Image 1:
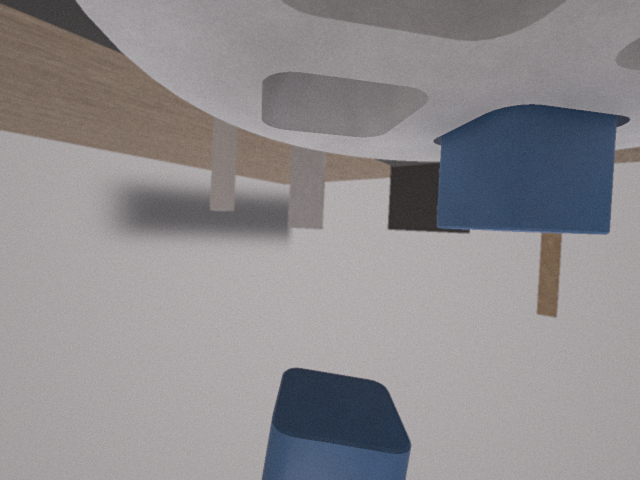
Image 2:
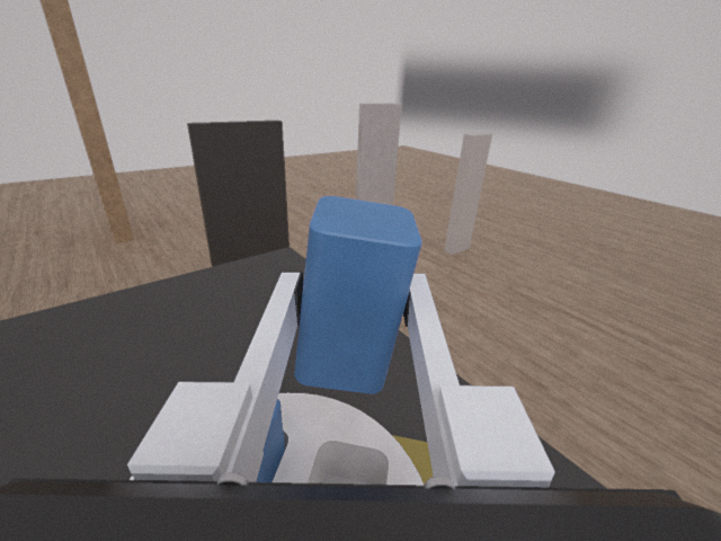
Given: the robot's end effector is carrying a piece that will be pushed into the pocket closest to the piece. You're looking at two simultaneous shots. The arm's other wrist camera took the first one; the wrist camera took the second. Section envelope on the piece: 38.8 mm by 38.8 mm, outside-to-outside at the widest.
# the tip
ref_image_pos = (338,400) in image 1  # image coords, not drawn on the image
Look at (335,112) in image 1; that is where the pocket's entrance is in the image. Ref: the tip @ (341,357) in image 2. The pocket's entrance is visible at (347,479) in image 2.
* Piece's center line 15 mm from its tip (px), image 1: (330,447)
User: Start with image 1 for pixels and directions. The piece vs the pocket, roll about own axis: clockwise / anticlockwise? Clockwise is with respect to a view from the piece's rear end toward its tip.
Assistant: Anticlockwise
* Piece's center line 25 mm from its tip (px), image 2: (349,314)
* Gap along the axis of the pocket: 89.8 mm
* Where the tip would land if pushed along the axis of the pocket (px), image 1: (352,116)
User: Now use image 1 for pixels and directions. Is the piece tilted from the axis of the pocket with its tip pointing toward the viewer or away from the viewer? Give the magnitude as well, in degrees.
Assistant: 1° away
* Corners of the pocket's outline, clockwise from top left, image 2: (321,437), (390,452), (380,532), (297,511)
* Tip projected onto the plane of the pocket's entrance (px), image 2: (338,475)
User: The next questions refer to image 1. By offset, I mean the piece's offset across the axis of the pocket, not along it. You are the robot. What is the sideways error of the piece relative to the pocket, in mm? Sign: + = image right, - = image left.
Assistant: +5.3 mm
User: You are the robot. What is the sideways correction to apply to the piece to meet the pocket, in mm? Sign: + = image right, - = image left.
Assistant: -5.3 mm
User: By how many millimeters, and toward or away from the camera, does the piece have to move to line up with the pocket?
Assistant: 2.6 mm toward the camera.
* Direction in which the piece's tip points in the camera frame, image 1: [0.16, -0.99, -0.01]
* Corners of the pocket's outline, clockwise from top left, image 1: (261,66), (443,91), (377,139), (261,127)
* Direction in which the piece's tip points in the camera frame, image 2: [-0.16, 0.87, 0.46]
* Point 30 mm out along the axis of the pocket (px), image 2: (349,446)
